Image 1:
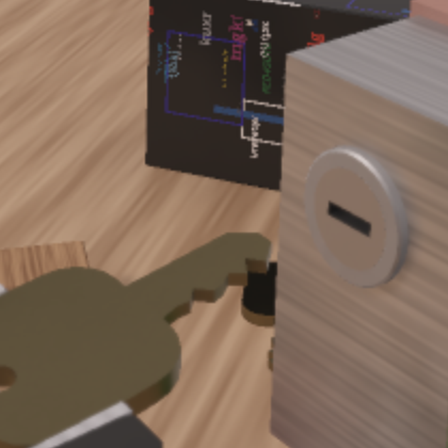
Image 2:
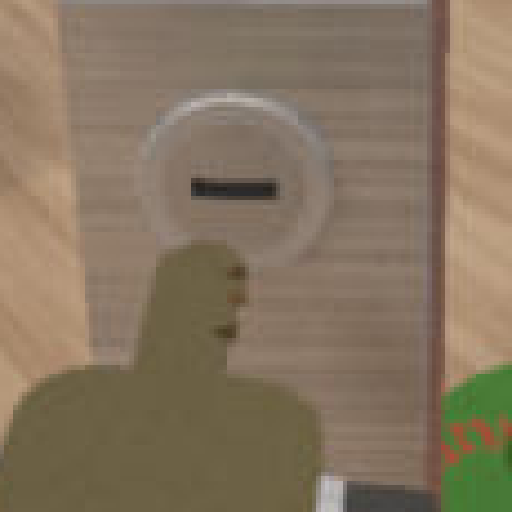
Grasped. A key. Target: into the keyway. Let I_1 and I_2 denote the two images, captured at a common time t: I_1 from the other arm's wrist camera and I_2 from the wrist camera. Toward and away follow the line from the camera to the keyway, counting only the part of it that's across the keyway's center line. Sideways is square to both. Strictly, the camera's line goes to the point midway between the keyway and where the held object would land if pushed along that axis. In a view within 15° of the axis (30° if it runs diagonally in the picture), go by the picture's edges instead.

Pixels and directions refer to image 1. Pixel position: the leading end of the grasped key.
(265, 243)
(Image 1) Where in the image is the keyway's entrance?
(349, 218)
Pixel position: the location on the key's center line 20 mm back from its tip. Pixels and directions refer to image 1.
(137, 313)
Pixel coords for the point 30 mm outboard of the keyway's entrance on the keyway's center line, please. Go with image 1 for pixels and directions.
(172, 294)
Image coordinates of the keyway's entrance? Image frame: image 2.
(234, 189)
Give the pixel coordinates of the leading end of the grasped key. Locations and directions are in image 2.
(210, 250)
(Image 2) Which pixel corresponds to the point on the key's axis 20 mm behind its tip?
(179, 390)
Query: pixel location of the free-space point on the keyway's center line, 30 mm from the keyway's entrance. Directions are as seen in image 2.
(193, 350)
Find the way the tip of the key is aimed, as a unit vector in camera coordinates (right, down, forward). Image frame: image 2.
[0.03, -0.58, 0.82]
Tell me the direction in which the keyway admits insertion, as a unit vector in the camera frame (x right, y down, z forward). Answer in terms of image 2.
[0.02, -0.48, 0.87]
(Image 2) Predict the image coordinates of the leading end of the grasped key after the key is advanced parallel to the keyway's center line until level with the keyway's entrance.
(229, 177)
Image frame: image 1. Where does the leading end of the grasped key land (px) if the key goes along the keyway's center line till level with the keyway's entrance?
(347, 209)
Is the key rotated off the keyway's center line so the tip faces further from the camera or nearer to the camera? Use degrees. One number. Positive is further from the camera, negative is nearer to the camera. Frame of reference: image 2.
-6
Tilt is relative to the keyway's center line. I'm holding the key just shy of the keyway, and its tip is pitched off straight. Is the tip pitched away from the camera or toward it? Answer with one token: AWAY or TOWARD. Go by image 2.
TOWARD
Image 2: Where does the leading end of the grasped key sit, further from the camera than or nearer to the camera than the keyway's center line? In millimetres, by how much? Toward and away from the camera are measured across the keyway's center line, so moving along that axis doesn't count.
1 mm nearer
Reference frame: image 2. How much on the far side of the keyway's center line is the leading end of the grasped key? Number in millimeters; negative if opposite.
-1
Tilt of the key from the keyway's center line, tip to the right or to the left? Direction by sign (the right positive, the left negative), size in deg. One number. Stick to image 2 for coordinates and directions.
-1
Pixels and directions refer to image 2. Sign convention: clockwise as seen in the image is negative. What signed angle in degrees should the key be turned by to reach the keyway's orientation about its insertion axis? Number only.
5
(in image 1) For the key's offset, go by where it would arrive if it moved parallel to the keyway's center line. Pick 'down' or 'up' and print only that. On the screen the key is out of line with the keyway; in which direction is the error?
up
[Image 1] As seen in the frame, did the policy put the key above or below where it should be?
Above
